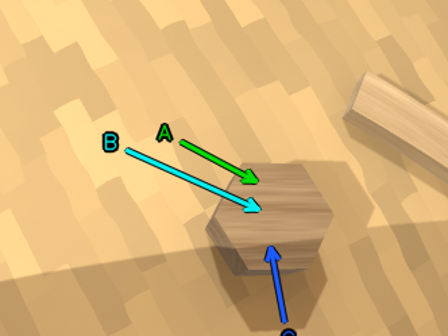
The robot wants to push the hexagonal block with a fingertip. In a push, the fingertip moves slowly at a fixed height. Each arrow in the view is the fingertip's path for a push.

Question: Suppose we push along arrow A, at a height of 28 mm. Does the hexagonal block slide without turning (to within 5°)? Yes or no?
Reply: No
